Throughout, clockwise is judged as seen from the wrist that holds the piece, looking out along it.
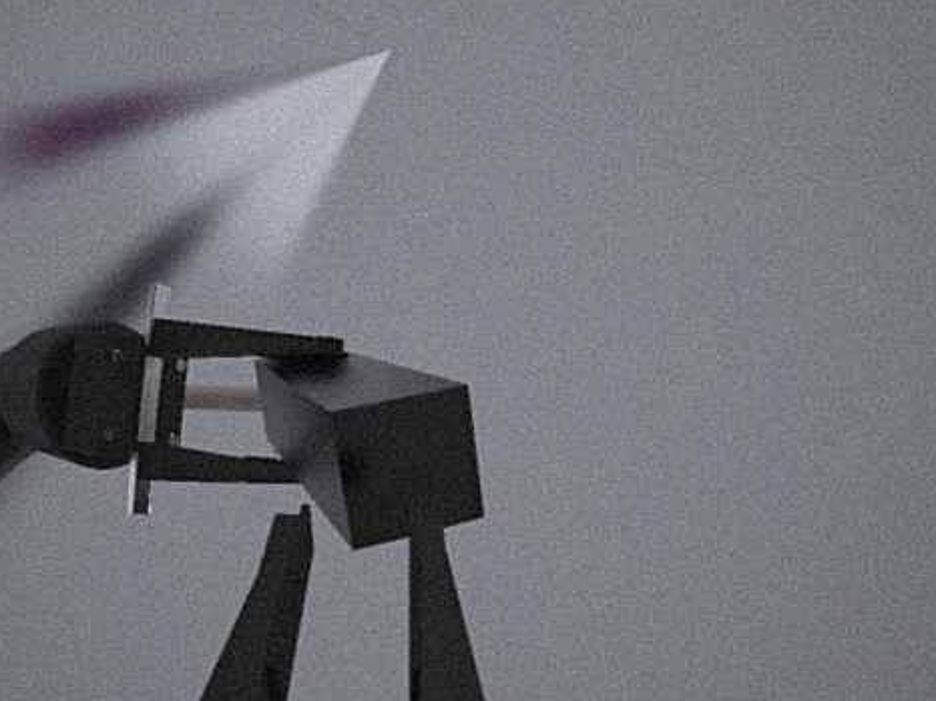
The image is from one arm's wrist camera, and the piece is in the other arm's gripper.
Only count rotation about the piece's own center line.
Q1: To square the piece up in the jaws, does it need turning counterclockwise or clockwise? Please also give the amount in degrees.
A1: counterclockwise, 16°

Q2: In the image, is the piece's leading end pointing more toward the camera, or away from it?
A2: toward
